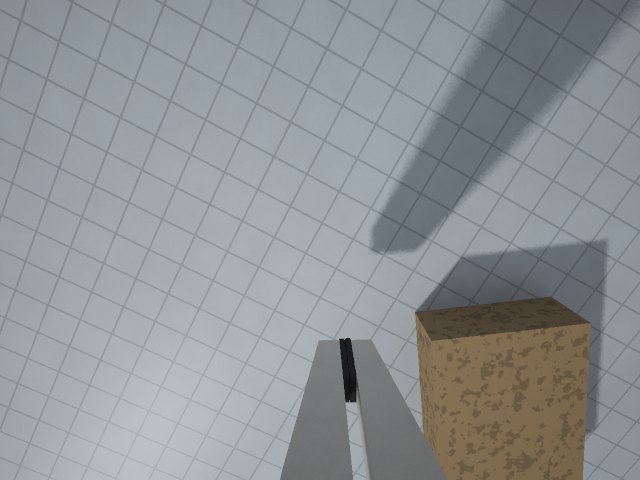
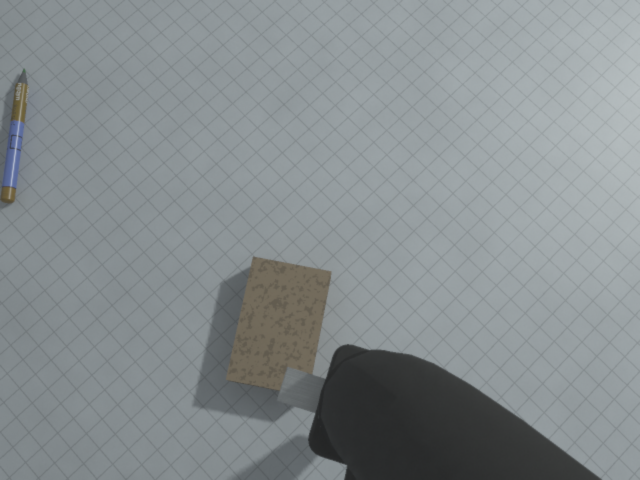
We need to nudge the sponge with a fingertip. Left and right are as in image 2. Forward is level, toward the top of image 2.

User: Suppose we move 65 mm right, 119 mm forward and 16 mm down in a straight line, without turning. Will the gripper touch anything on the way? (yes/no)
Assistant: no
